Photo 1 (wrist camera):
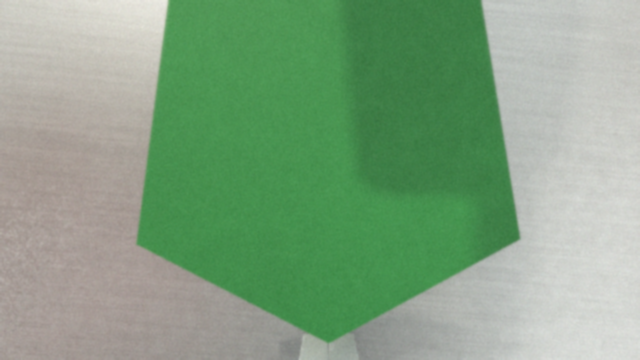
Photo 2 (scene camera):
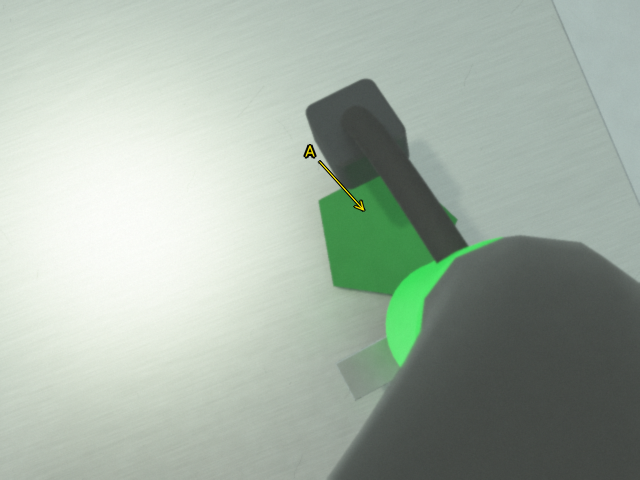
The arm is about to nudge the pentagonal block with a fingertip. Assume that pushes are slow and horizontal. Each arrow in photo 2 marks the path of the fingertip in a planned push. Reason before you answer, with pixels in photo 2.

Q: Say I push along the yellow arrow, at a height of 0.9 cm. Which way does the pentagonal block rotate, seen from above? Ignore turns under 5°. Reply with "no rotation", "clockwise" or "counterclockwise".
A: Center of mass: (384, 233)
Path: (319, 161) to (363, 209)
The line of the push goes through the center of mass.
That leaves almost no lever to turn it.
Answer: no rotation
